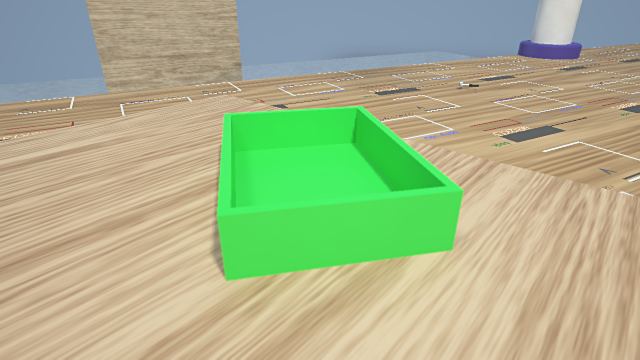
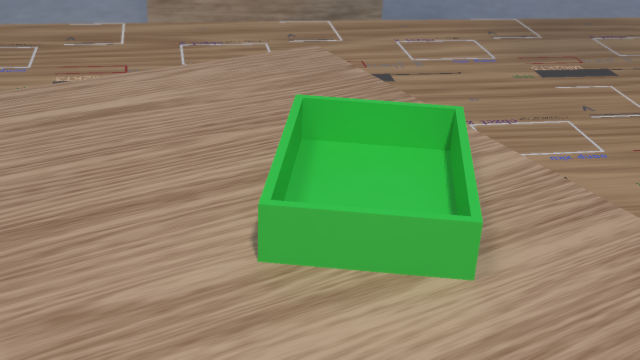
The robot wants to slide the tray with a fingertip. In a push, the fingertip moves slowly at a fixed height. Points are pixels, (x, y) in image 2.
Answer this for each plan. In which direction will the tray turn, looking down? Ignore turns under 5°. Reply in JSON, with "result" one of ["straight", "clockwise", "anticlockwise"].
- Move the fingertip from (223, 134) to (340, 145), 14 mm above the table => {"result": "clockwise"}
